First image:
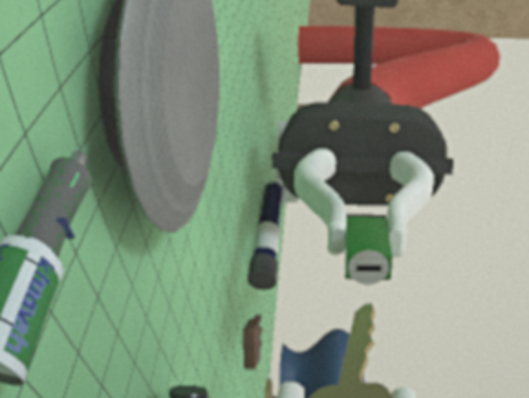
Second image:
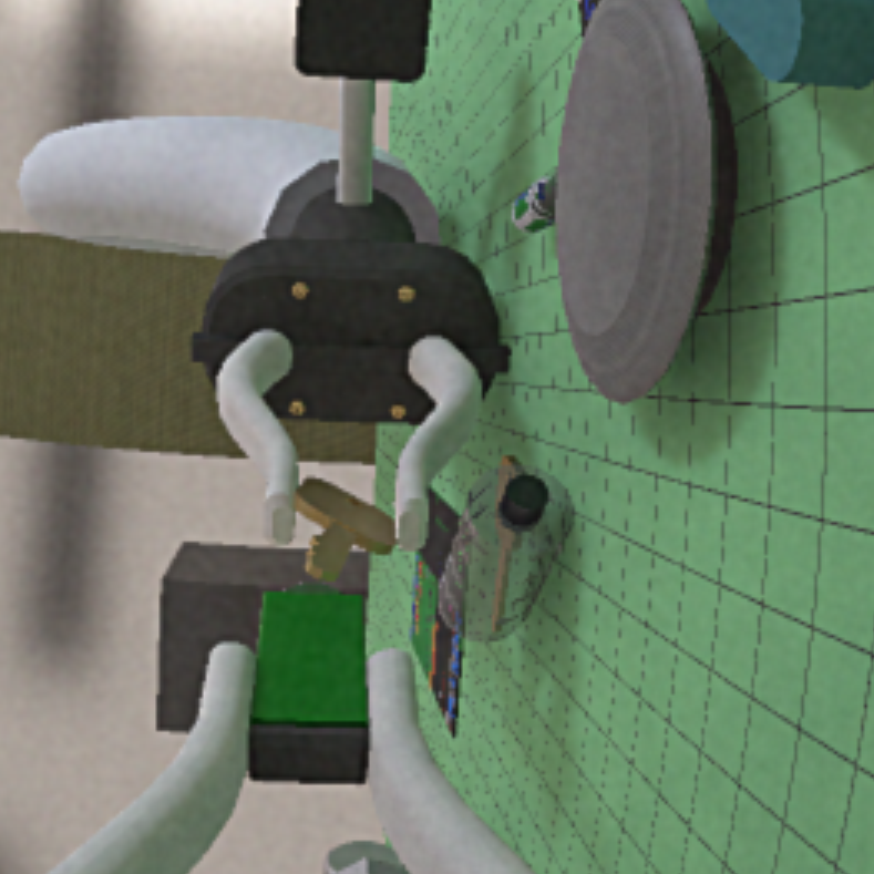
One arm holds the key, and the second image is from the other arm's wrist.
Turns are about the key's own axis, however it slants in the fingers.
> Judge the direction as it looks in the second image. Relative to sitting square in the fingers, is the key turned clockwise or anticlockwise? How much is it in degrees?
Clockwise, 26°
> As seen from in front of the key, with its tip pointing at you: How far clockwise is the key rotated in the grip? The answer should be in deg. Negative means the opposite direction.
26
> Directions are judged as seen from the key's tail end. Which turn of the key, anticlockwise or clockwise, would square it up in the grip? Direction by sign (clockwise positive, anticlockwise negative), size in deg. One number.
26
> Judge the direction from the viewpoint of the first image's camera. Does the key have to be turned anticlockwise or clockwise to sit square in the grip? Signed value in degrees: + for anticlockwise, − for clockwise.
-26
